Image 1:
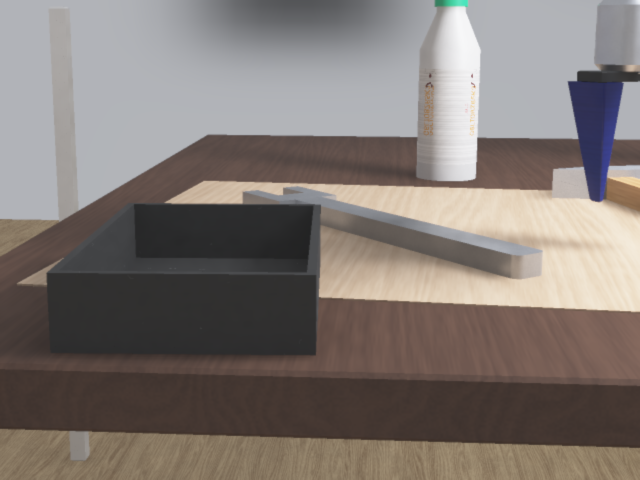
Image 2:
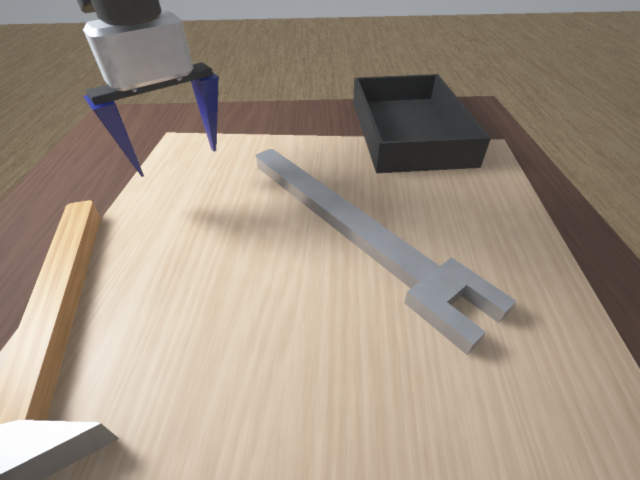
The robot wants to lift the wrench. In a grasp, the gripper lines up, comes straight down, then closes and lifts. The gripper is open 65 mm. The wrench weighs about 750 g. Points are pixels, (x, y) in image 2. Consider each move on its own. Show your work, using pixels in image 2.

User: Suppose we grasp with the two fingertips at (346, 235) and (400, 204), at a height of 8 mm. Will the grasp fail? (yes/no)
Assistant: Way in: clear.
The fingers overlap it by 6 mm from their tips.
Width at the pads: 22 mm
Once gripped, the pads press on it head-on.
Weight: about 750 g
Center of mass: (360, 229), 1 mm horizontally from the middle of where it's gripped
The pads can hold that.
Answer: no

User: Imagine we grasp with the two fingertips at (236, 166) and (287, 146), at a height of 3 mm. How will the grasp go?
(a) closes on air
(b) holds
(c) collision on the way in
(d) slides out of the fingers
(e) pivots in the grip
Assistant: Way in: clear.
Between the pads: nothing. They close 4 mm to the side of it.
Answer: a
